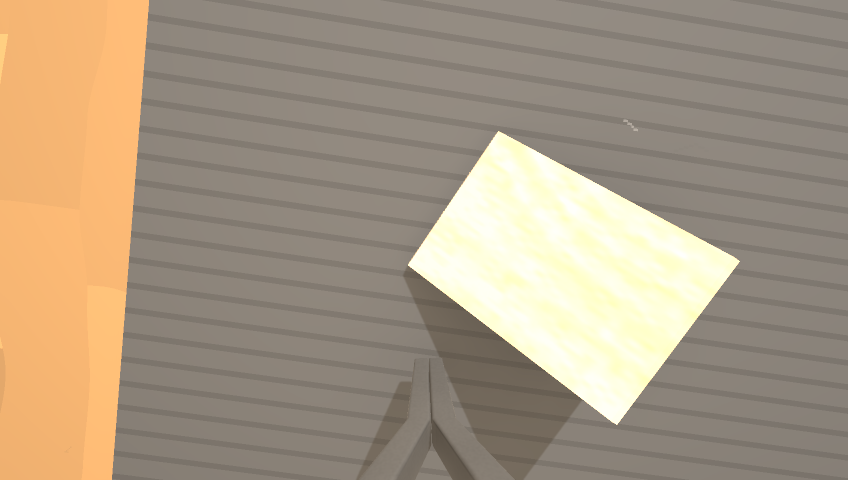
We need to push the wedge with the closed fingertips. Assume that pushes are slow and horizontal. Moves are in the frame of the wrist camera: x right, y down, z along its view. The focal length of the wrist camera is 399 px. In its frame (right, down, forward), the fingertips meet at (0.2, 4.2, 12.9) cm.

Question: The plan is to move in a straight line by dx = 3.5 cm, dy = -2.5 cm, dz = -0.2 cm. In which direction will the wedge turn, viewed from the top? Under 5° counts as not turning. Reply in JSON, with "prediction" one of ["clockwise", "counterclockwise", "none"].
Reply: {"prediction": "none"}
